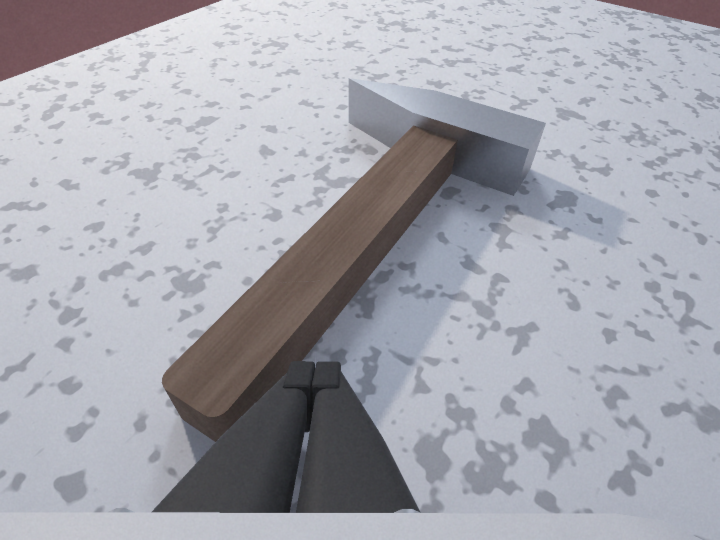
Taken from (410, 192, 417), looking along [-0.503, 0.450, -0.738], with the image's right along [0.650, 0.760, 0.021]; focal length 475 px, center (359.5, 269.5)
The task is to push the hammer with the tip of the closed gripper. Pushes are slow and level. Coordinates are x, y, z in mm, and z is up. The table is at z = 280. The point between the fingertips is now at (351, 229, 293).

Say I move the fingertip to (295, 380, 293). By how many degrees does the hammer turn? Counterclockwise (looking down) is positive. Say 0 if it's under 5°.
31
